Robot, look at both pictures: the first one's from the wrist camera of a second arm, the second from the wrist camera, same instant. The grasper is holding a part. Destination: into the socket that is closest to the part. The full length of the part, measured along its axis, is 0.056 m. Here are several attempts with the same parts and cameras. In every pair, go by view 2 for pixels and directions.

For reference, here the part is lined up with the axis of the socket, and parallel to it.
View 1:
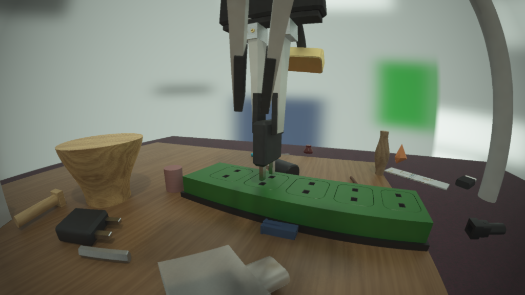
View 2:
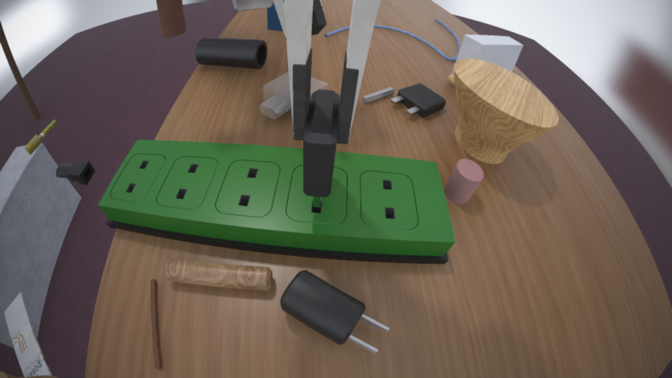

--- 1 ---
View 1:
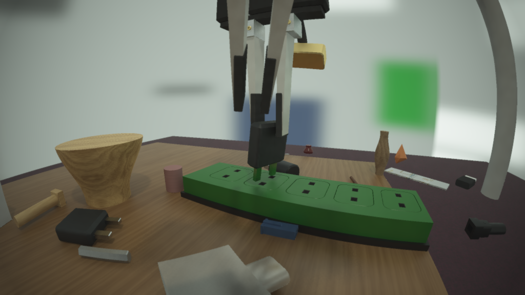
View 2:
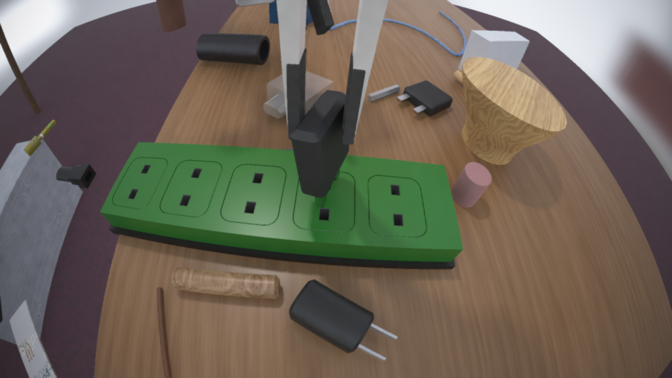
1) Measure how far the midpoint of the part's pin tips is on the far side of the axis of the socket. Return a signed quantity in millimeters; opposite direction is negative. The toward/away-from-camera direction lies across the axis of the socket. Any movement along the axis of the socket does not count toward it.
3.7
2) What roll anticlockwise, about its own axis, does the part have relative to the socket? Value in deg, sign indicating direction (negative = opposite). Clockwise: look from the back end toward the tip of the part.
-18
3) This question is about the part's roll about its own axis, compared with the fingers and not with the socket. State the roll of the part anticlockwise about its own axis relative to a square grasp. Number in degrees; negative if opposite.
-18
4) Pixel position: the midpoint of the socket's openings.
[325, 198]
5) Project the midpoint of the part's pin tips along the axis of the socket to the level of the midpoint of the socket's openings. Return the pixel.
[328, 193]

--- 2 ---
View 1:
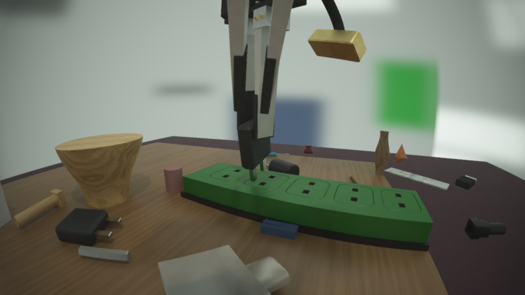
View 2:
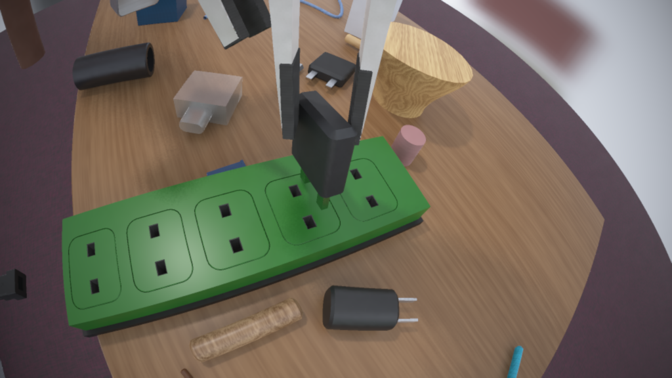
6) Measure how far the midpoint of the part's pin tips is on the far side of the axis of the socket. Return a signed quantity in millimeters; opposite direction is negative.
7.6
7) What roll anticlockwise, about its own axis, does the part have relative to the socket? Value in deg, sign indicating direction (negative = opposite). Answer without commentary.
1
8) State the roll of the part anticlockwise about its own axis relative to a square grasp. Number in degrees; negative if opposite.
31
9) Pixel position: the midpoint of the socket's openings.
[302, 205]
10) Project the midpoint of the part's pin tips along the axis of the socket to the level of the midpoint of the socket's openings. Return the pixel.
[311, 197]

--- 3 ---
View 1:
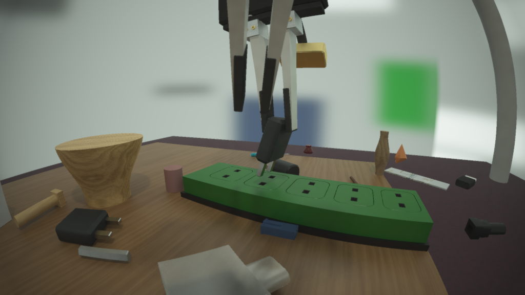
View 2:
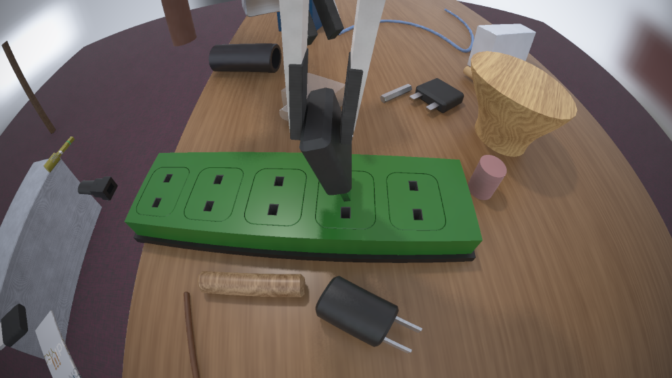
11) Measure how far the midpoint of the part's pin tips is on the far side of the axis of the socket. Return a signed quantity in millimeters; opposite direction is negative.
5.5
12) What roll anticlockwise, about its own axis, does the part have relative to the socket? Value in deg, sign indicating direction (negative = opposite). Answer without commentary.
0
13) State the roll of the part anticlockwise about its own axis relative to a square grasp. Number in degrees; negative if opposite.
1
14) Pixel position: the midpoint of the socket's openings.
[346, 197]
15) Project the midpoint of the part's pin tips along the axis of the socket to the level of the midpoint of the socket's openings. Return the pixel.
[347, 190]

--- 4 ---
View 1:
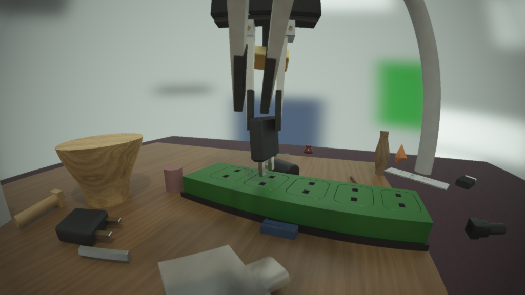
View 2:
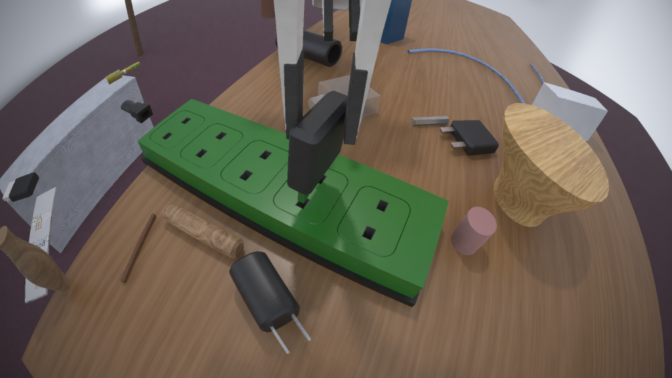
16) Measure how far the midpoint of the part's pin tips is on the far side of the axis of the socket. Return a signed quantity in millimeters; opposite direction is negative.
-2.5
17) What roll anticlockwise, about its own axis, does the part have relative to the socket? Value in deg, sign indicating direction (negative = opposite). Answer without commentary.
1
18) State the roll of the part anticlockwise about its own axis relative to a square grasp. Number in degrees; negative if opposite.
-23
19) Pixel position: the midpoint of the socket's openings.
[311, 189]
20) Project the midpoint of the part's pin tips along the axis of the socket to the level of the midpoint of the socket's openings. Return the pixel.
[312, 193]
